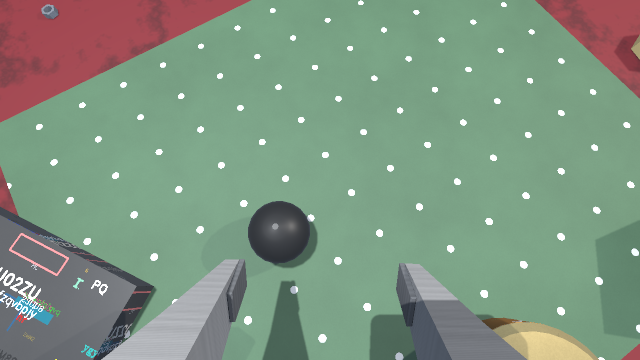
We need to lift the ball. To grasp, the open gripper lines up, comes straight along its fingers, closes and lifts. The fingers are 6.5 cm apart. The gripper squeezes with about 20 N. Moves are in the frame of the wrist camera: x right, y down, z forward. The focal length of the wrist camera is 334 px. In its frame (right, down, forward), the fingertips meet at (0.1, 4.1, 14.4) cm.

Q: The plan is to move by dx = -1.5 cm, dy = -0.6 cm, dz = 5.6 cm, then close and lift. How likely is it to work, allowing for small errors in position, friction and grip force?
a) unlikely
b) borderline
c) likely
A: c
